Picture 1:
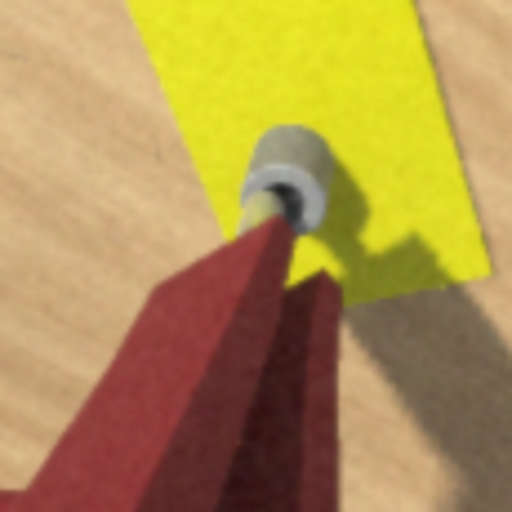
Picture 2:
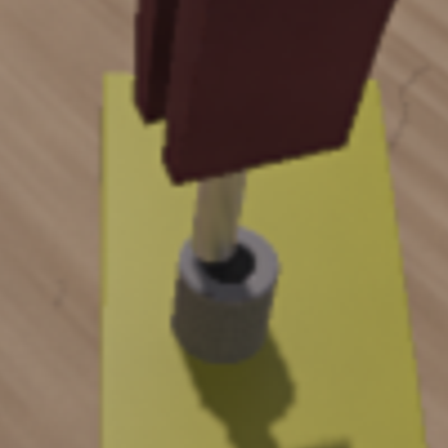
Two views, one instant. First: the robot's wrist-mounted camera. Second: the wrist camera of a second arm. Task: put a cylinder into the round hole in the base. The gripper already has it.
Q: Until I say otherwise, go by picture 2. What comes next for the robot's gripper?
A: Shift the cylinder 2.4 mm right and 0.7 mm to the near side. Then push it straight in.
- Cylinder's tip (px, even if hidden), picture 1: (265, 205)
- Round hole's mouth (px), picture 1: (282, 203)
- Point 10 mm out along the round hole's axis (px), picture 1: (274, 237)
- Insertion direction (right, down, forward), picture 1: [0.00, -0.56, 0.83]
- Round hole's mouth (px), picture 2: (229, 261)
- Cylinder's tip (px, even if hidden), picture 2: (212, 248)
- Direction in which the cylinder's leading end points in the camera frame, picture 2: [0.04, 0.64, 0.77]
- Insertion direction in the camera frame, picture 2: [0.04, 0.64, 0.77]
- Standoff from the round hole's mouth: 1.3 mm
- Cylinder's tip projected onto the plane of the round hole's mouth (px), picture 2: (211, 254)
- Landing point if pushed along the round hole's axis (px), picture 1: (266, 201)
